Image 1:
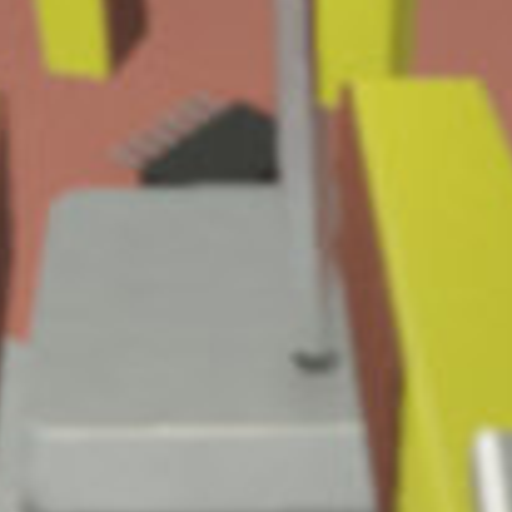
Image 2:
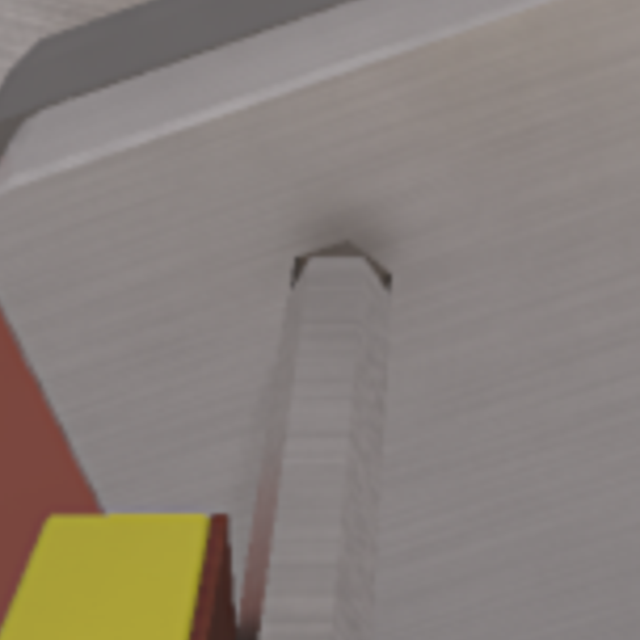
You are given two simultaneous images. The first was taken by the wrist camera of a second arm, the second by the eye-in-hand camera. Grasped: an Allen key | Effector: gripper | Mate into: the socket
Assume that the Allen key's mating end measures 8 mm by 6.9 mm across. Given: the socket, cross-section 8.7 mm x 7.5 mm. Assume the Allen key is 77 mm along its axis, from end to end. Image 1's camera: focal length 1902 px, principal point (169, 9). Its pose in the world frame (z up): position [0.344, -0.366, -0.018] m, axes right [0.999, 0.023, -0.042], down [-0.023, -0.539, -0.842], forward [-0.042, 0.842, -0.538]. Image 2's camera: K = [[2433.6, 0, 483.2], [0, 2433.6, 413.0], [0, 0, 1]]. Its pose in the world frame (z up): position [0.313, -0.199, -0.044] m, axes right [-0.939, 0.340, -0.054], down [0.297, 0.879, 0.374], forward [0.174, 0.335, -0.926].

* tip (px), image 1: (312, 343)
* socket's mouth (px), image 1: (317, 357)
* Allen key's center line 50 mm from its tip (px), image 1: (300, 53)
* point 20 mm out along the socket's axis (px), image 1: (316, 248)
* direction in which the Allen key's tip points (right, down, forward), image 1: [0.07, 0.89, 0.44]
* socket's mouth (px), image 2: (339, 291)
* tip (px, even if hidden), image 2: (339, 296)
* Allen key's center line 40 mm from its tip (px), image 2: (310, 566)
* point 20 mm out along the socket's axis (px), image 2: (319, 411)
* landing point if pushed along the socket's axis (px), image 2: (342, 276)
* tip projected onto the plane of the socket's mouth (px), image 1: (313, 362)
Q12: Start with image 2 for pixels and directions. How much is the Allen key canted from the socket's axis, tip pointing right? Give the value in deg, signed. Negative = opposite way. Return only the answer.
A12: -1
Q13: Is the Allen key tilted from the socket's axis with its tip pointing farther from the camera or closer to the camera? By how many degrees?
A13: farther, 1°
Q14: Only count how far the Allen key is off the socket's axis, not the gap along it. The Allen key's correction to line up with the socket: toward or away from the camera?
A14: Away
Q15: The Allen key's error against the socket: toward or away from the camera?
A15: Toward
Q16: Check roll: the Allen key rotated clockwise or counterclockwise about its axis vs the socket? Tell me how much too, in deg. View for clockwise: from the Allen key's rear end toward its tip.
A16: clockwise, 19°
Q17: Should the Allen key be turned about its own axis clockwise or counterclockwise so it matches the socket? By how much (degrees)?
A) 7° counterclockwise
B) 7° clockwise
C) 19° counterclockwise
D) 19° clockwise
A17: C
